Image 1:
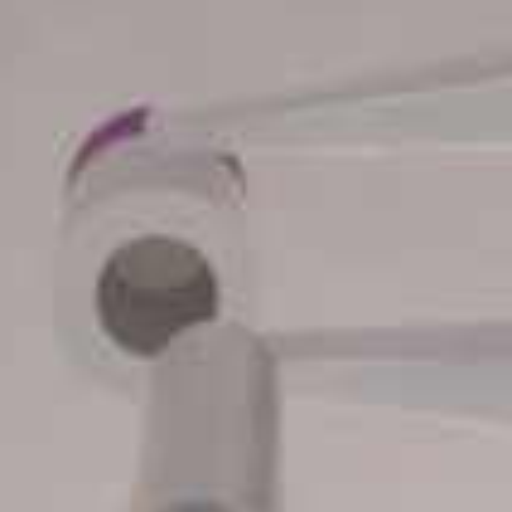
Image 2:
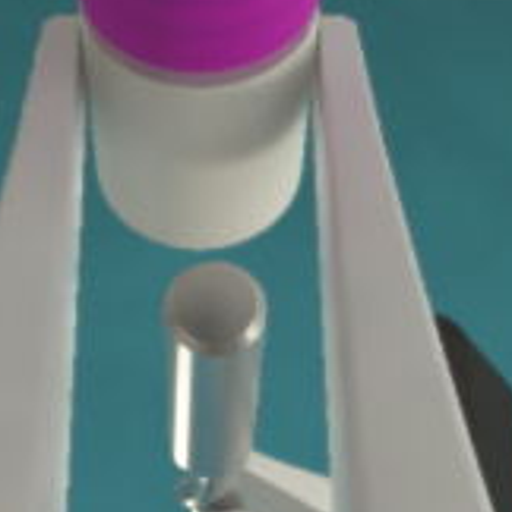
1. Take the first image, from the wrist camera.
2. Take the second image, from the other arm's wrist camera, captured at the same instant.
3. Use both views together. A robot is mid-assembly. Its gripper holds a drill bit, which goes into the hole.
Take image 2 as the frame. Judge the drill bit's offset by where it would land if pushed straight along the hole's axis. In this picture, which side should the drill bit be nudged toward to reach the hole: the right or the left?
It should be nudged toward the left.
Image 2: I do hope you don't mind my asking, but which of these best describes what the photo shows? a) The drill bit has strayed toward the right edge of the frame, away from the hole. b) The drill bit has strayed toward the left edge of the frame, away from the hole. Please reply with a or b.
a
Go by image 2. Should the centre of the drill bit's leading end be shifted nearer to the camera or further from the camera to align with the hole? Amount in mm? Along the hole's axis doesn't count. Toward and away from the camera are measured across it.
further, 4.9 mm
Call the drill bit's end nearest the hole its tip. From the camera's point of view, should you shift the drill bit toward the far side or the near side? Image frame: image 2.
The far side
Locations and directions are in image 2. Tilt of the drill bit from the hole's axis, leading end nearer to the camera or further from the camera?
nearer
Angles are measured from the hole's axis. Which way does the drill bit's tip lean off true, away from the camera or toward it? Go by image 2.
Toward
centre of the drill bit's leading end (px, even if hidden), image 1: [217, 382]
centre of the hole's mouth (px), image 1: [157, 297]
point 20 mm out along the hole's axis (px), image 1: [157, 359]
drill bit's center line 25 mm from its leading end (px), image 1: [209, 482]
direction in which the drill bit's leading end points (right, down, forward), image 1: [0.03, -0.46, 0.89]
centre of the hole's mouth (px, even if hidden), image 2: [199, 159]
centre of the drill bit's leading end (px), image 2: [214, 304]
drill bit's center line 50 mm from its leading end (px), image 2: [211, 449]
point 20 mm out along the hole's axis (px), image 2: [199, 256]
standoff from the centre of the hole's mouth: 21.6 mm
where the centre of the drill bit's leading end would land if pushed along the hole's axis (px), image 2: [216, 203]
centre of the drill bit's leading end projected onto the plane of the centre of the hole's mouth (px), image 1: [211, 314]
